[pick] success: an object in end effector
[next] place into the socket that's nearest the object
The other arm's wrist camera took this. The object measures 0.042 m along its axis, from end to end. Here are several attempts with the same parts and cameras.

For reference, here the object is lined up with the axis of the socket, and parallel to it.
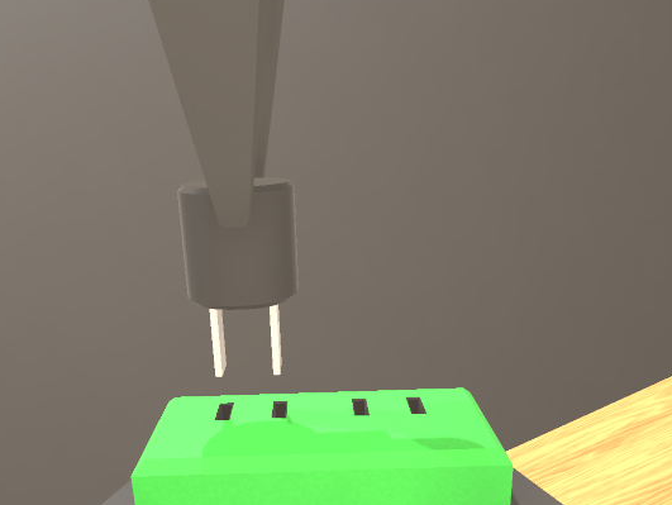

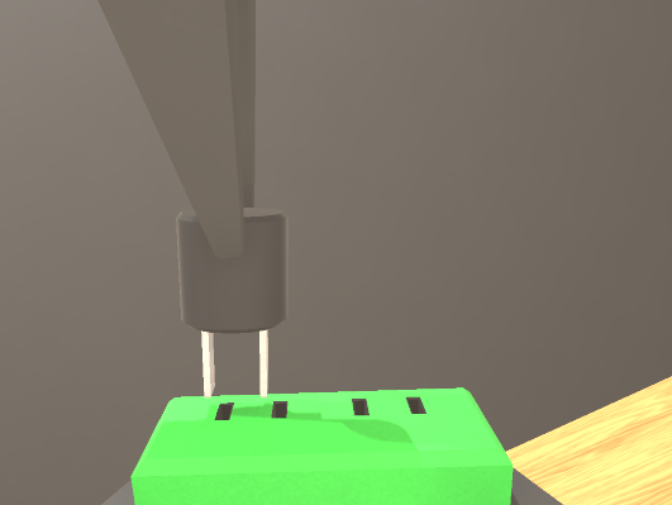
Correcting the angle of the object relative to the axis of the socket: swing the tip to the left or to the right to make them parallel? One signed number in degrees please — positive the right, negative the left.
+2.7
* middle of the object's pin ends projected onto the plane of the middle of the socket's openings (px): (238, 405)
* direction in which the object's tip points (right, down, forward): [-0.01, 0.97, 0.25]
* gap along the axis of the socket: 3 mm
